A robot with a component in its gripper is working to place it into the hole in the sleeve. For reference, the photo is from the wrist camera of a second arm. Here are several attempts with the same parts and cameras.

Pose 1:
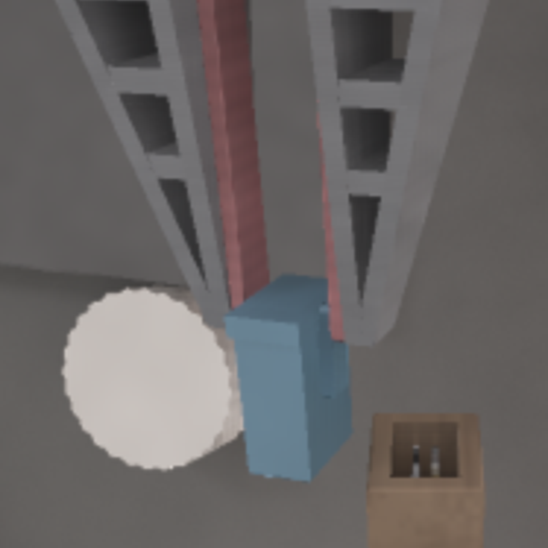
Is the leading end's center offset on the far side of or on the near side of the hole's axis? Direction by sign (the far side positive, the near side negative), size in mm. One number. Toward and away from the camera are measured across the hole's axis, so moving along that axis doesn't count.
-1
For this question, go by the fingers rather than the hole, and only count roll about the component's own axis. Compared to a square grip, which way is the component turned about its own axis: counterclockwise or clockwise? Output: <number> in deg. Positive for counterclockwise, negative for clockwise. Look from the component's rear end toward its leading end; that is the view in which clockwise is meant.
0.0

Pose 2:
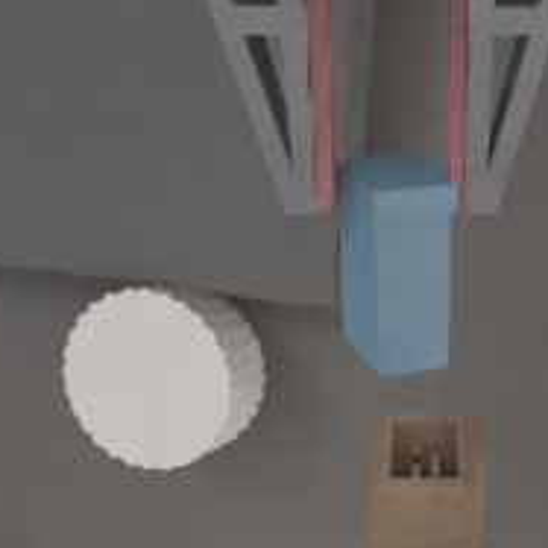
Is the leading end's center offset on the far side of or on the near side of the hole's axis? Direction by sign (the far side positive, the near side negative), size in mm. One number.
-3
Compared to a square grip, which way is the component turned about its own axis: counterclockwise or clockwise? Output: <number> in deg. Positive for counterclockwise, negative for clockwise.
20.2

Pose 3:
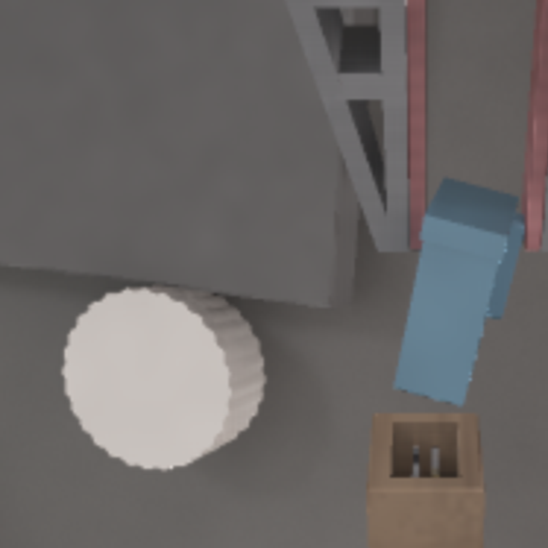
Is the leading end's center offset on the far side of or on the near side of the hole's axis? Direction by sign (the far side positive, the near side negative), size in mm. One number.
-2
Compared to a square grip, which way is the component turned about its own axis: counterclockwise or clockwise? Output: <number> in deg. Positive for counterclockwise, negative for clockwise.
-8.4

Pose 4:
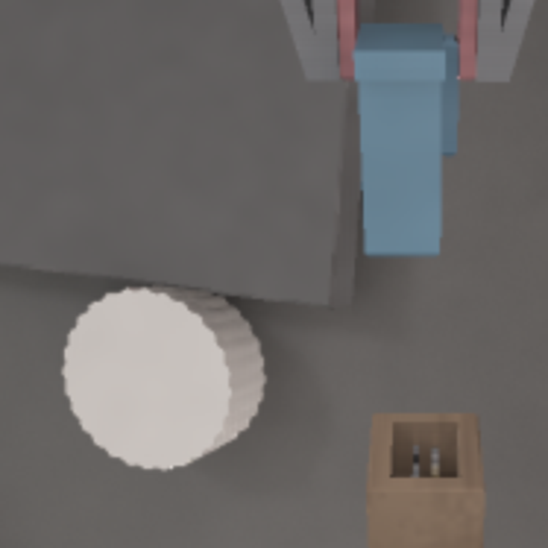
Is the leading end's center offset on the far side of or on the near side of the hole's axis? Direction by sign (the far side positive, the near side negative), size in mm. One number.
2

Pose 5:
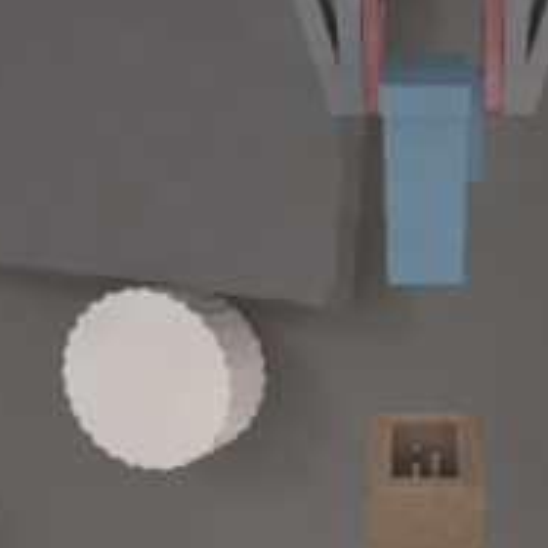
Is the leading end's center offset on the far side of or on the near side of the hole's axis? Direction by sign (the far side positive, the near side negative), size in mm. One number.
0

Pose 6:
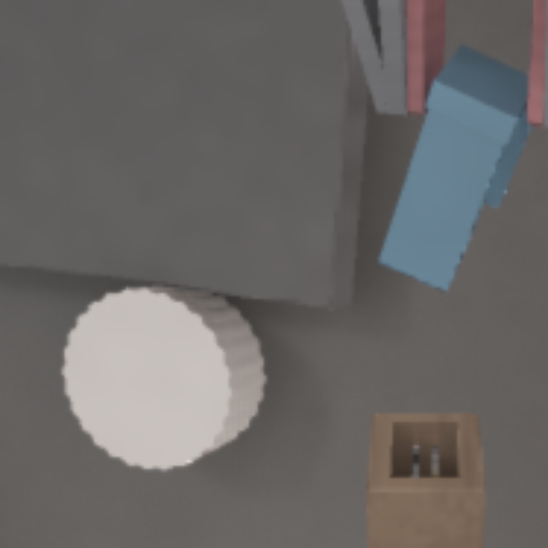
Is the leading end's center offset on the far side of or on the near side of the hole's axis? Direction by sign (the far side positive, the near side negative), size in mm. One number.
2
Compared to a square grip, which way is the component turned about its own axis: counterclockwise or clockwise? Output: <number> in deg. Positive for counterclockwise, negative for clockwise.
8.8

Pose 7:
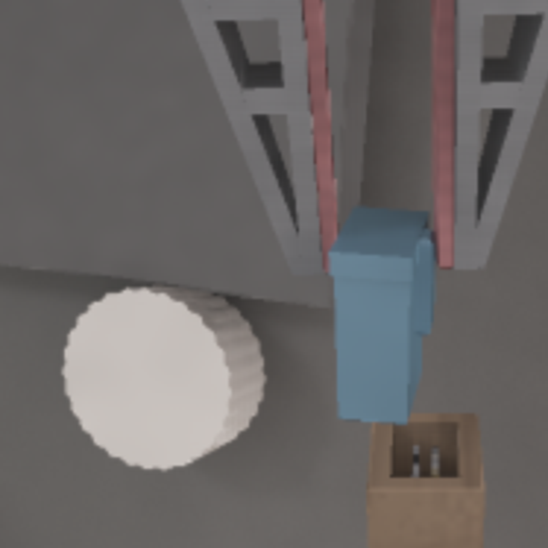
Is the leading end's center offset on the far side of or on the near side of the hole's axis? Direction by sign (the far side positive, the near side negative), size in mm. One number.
-1
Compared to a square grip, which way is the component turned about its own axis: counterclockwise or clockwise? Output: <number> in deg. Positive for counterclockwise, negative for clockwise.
-10.5

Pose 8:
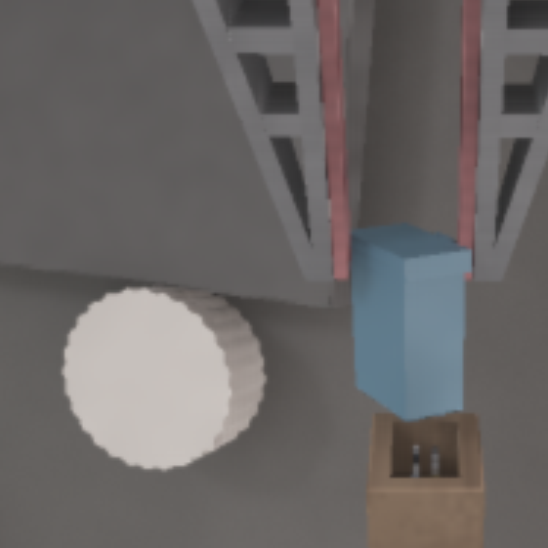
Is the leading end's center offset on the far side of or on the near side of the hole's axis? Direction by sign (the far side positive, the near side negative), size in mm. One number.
4
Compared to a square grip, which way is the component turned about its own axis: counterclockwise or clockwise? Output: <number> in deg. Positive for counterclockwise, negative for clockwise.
29.5
